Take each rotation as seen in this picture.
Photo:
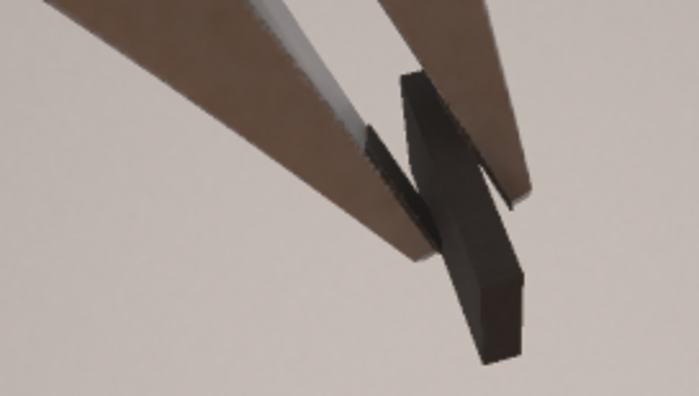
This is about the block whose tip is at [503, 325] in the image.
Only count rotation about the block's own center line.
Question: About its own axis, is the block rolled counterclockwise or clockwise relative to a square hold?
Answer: clockwise

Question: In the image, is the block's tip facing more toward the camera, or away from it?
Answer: toward
